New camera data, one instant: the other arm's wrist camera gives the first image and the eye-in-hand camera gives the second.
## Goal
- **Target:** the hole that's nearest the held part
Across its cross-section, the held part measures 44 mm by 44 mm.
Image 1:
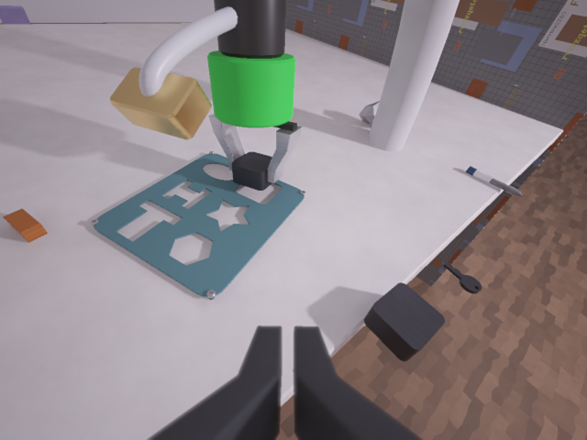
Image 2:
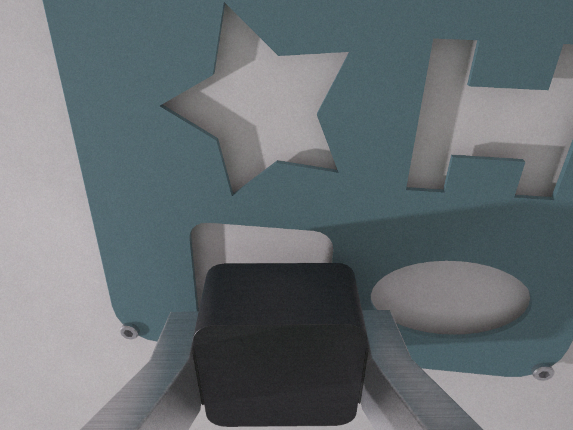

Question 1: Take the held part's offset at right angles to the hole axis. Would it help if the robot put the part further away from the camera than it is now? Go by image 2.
No
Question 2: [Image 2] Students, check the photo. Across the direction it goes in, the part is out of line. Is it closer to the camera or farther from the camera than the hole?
Farther
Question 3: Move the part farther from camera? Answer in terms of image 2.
No
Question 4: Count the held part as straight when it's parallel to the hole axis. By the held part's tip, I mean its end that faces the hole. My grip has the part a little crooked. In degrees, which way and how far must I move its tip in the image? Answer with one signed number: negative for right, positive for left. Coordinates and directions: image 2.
-7°
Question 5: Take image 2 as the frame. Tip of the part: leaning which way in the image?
Left
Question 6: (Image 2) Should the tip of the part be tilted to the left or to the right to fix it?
The tip should be tilted to the right.
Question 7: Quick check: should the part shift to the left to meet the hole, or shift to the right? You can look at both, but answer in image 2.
It should shift to the left.
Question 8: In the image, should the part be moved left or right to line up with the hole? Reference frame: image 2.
Left
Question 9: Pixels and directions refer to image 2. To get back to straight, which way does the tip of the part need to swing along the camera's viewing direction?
Away from the camera
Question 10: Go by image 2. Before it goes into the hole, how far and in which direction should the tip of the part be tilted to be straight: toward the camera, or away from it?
3° away from the camera
